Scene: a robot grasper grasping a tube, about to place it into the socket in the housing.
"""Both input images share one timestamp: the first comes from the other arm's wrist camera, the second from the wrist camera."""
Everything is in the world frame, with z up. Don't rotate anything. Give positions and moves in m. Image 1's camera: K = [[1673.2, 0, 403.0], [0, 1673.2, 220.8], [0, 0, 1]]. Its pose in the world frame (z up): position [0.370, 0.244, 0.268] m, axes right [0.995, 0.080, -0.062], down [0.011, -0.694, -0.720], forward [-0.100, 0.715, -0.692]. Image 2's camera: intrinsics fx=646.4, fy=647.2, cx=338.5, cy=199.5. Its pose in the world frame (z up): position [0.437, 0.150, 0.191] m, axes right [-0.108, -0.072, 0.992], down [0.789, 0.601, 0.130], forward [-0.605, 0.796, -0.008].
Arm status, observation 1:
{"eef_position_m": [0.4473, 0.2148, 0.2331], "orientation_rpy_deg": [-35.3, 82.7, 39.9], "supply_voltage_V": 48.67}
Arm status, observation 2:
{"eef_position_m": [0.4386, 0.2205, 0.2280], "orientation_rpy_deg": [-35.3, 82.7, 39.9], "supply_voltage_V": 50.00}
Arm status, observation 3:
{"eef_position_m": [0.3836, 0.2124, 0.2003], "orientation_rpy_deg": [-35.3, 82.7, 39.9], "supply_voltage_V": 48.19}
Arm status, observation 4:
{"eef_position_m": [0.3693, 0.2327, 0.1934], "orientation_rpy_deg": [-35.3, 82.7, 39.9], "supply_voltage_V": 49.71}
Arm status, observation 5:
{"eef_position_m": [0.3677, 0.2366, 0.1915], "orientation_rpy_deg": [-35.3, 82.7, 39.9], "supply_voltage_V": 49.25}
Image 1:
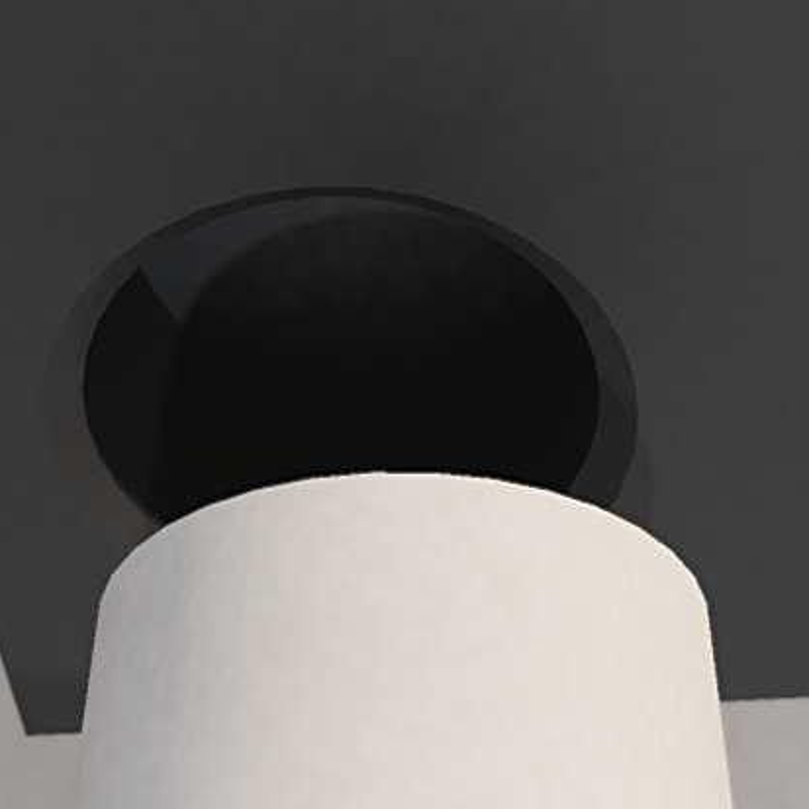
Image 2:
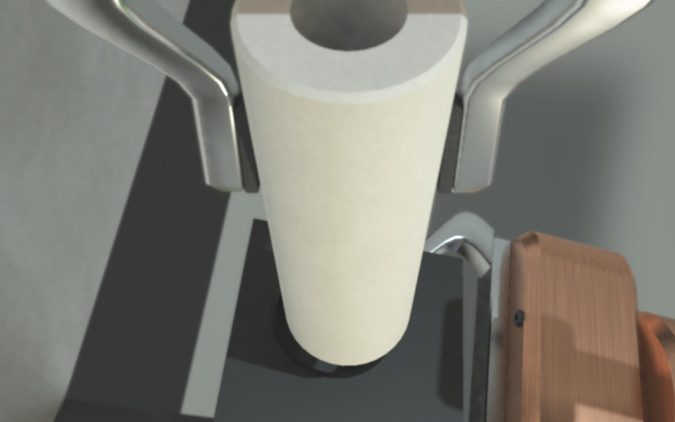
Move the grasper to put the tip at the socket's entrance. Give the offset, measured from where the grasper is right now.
[-0.0051, 0.0153, -0.0028]

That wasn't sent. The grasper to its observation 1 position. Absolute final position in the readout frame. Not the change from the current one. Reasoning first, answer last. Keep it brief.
Now at [0.3677, 0.2366, 0.1915]
Move by [0.0796, -0.0218, 0.0416]
x: 0.3677 + 0.0796 = 0.4473
y: 0.2366 - 0.0218 = 0.2148
z: 0.1915 + 0.0416 = 0.2331
Answer: [0.4473, 0.2148, 0.2331]
